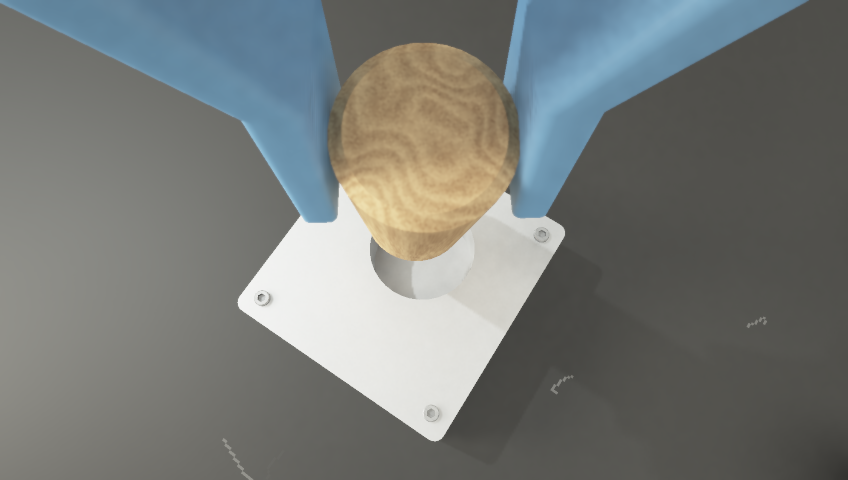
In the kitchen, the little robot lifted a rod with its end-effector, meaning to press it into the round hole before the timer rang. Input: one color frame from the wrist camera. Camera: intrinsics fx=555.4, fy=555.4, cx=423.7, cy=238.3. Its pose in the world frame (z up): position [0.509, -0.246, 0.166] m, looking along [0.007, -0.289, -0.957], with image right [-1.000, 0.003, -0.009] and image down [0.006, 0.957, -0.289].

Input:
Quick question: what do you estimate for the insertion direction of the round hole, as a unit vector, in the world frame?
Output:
[0.00, 0.00, -1.00]
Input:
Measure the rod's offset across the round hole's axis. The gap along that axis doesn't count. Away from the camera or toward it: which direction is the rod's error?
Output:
Away from the camera.
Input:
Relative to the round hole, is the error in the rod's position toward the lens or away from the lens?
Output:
Away from the lens
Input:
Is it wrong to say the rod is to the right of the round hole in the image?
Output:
Yes
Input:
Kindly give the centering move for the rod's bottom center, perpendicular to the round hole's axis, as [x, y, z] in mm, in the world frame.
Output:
[-1.3, 4.6, 0.0]
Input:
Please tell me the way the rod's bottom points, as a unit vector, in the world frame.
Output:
[0.04, -0.20, -0.98]
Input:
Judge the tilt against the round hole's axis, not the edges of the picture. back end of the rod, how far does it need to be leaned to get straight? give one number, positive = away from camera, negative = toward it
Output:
+11°
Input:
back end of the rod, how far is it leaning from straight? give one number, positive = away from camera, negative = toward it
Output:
-11°
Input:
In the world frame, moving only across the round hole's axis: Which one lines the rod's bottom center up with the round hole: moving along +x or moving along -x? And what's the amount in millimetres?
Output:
1 mm -x
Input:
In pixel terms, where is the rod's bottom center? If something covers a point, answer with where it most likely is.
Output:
[416, 211]
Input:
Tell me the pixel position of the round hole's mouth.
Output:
[422, 247]
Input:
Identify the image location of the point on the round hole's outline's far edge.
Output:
[419, 198]
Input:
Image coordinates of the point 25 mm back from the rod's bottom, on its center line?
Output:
[418, 193]
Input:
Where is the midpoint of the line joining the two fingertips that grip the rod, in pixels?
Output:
[423, 153]
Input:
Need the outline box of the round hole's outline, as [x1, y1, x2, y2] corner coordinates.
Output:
[369, 198, 474, 299]
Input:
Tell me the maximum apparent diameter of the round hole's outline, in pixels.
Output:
105
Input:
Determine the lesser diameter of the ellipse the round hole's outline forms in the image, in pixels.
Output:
100
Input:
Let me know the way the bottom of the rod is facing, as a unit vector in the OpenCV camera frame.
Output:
[-0.03, 0.10, 0.99]
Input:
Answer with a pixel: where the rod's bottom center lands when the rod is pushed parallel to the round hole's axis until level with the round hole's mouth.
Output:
[417, 231]
